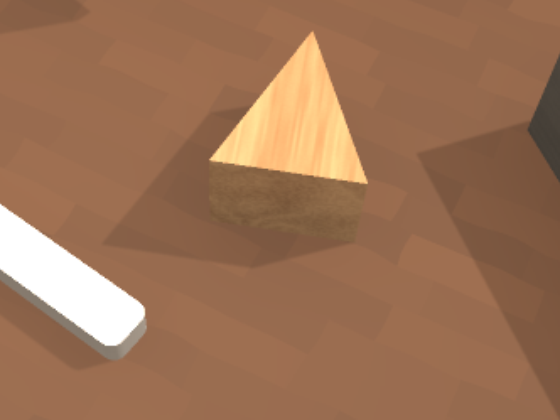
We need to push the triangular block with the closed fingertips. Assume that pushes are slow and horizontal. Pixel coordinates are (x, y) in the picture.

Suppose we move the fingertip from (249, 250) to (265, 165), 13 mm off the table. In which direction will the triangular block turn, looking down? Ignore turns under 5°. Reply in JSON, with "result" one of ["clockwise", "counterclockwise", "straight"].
{"result": "clockwise"}

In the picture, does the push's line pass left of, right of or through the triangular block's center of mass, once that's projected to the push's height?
Left of it
